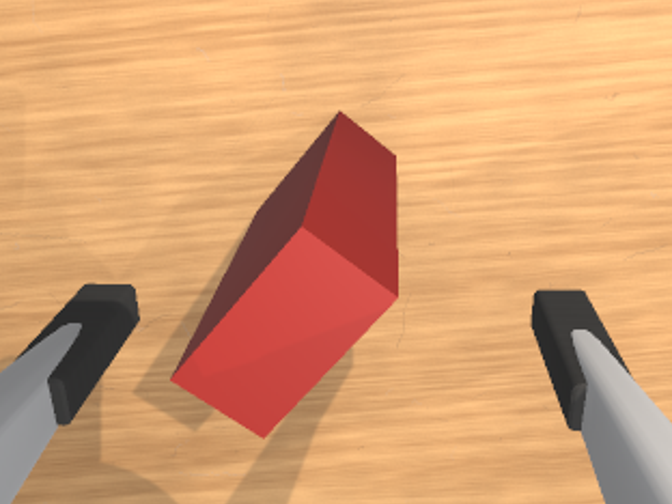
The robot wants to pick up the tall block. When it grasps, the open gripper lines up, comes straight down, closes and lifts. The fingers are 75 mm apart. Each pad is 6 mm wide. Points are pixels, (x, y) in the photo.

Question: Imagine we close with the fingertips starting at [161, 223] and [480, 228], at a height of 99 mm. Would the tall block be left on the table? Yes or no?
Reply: Yes
